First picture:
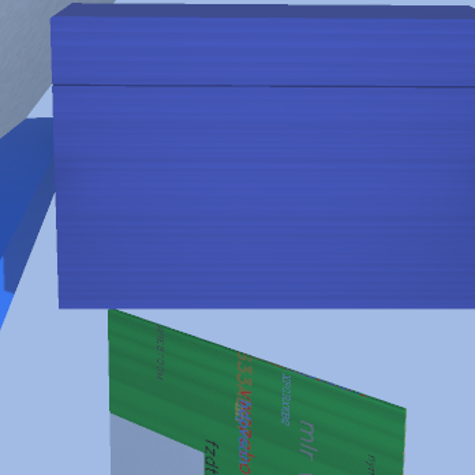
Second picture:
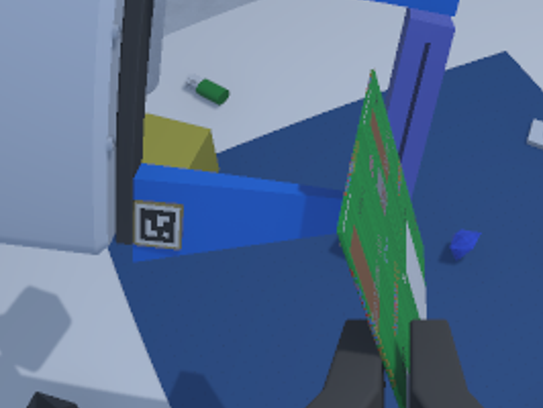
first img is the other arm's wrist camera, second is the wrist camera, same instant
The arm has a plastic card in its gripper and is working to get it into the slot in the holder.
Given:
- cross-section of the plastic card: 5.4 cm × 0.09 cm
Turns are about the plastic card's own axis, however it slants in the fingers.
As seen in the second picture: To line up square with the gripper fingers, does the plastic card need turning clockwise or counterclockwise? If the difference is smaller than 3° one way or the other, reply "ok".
Clockwise

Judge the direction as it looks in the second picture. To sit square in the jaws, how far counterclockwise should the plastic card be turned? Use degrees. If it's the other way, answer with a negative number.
-14.0

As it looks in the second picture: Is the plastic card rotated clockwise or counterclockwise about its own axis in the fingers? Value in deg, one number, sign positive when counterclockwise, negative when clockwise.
14.0
